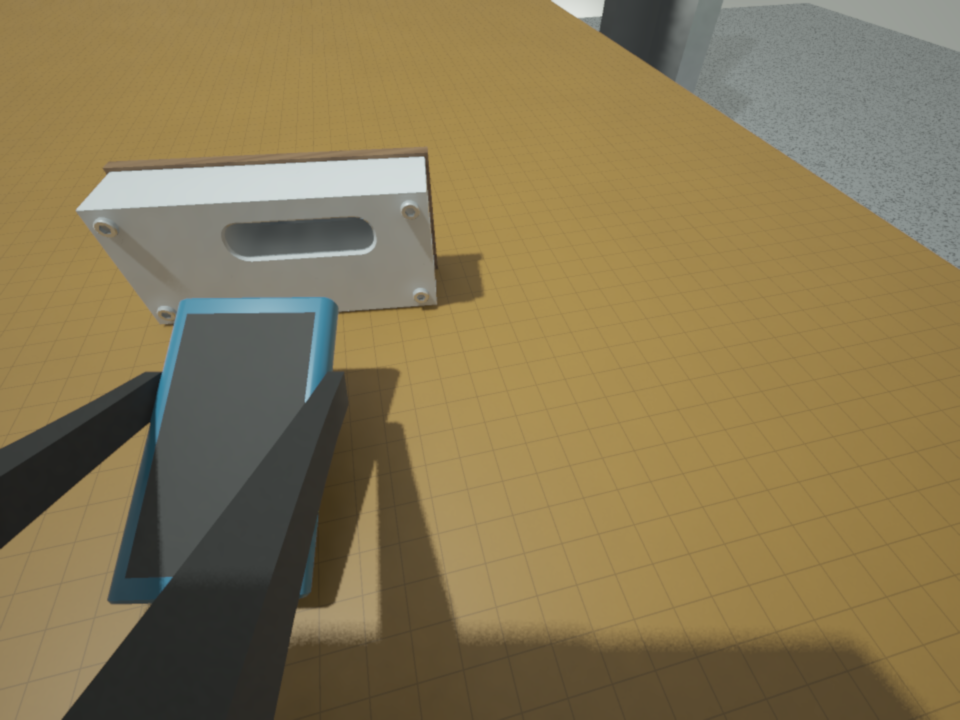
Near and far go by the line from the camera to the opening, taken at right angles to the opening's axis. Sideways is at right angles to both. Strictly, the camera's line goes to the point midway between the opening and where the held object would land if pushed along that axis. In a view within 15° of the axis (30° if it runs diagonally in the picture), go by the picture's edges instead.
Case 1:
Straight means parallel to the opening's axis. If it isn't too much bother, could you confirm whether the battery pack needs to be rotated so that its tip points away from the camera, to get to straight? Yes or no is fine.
Yes

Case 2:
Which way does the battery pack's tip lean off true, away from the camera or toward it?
Toward

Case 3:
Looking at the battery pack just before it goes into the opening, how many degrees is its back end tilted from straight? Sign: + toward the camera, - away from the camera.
-20°

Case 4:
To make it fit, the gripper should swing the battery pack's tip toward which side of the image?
Right

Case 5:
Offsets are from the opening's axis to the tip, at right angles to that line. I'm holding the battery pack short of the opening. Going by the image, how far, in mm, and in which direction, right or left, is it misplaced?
5.4 mm, left

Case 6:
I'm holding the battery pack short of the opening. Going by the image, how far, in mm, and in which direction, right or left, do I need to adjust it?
5.4 mm, right

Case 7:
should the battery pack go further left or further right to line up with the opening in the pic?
further right
